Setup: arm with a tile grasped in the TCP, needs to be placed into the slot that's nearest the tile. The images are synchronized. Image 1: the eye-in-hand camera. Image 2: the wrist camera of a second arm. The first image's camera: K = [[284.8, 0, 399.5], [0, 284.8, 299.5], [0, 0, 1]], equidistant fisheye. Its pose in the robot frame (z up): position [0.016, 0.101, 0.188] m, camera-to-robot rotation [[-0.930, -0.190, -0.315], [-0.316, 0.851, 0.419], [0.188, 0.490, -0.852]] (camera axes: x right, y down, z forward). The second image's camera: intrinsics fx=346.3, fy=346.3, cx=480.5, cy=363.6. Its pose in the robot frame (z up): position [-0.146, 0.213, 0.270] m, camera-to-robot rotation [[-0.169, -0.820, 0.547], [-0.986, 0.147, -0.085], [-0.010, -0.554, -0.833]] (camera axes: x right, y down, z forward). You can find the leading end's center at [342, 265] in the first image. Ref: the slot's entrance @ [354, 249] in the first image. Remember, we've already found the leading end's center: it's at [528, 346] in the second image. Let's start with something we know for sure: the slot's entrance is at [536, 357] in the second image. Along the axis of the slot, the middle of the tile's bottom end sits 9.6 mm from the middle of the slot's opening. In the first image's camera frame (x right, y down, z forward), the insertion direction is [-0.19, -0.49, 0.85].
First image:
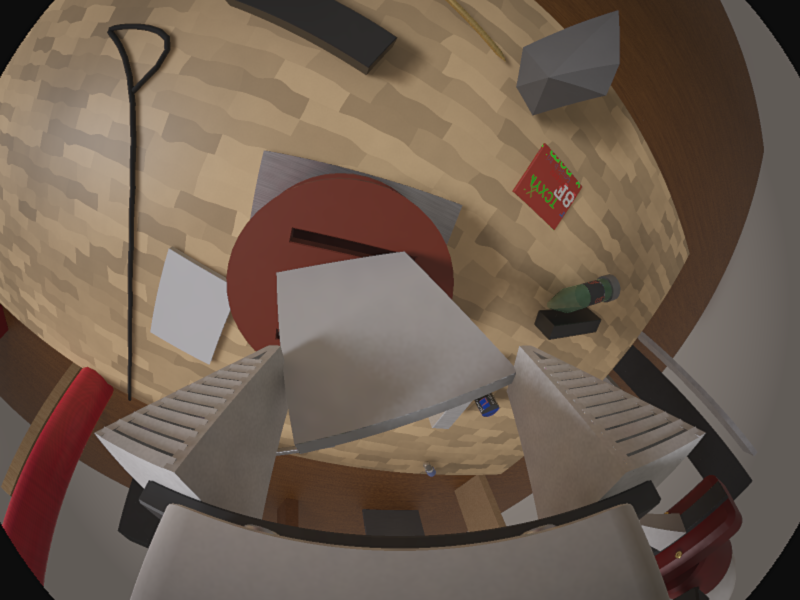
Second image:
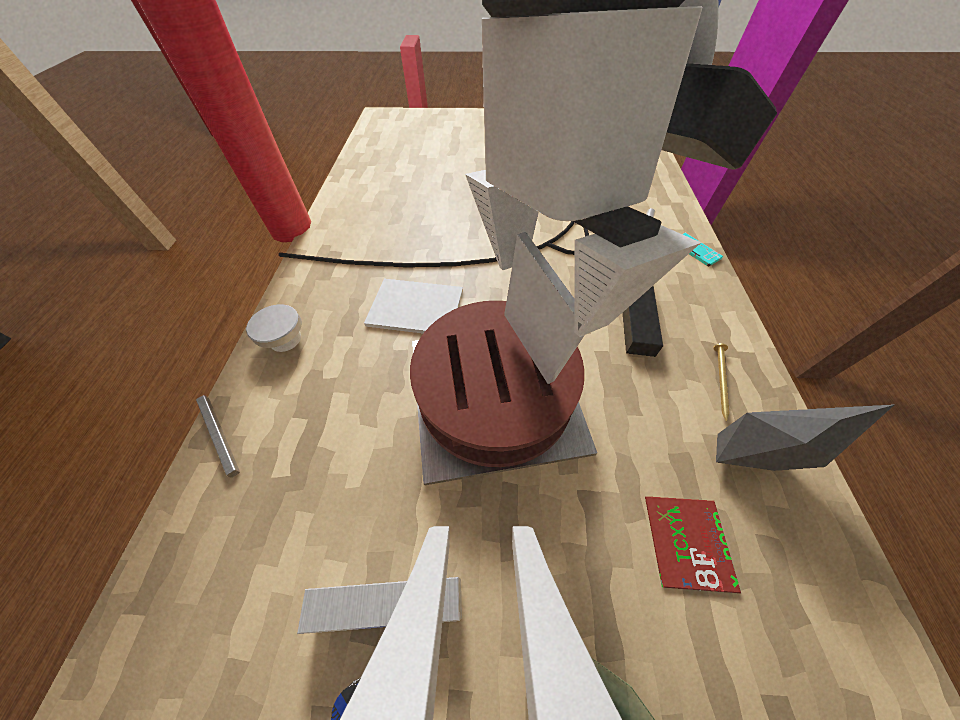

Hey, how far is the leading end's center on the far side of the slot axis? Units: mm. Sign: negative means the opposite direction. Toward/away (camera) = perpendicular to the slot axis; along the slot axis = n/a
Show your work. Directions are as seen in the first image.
The first image: leading end at [342, 265], slot at [354, 249]
The second image: leading end at [528, 346], slot at [536, 357]
Let g be the gap along the axis, d the offset away from the first image's camera, and s the offset to the right in the first image
s ≈ -6.5 mm
In the first image it looks 7.2 mm out along the axis: 0.33 g + 0.94 d + 0.06 s = 7.2
In the second image it looks 6.8 mm out along the axis: 0.58 g - 0.56 d - 0.59 s = 6.8
Solving: g = 9.6 mm, d = 4.7 mm
So: +4.7
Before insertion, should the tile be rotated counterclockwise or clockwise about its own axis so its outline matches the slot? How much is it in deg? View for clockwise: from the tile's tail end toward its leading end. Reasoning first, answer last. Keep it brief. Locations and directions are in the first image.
Across its leading end, its midline runs from [277, 277] to [403, 256]
Matched to the slot, that would run from [277, 257] to [400, 273]
So it's rolled about 18° counterclockwise
So: 18° clockwise
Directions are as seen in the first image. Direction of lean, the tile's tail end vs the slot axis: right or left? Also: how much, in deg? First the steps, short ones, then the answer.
Leading end at [342, 265]
50 mm back along its center line: [373, 327]
If it were straight, that would be at [344, 322]
The difference has a component of 28.7 px right
At about 2.92 px/mm, that's 28.7 / 2.92 = 9.8 mm
Its tail end leans asin(9.8 / 50) = 11° that way, so its leading end points left
So: 11° right
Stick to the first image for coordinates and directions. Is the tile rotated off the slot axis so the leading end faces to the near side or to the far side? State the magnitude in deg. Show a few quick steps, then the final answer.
Leading end at [342, 265]
50 mm back along its center line: [373, 327]
If it were straight, that would be at [344, 322]
The difference has a component of 8.9 px to the far side
At about 2.41 px/mm, that's 8.9 / 2.41 = 3.7 mm
Its tail end leans asin(3.7 / 50) = 4° that way, so its leading end points to the near side
So: 4° to the near side
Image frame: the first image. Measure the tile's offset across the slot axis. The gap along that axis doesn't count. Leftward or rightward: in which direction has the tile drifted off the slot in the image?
Leftward
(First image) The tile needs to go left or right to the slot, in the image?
Right
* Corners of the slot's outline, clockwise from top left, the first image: [292, 228], [416, 257], [412, 269], [290, 241]
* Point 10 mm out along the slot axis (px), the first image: [355, 255]
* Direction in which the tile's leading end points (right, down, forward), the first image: [-0.38, -0.53, 0.76]
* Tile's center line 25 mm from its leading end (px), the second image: [533, 331]
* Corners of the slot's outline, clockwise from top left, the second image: [521, 325], [530, 324], [553, 394], [543, 396]
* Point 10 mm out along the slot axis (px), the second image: [538, 350]
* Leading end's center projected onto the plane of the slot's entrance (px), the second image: [526, 354]
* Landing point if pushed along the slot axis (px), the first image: [342, 258]
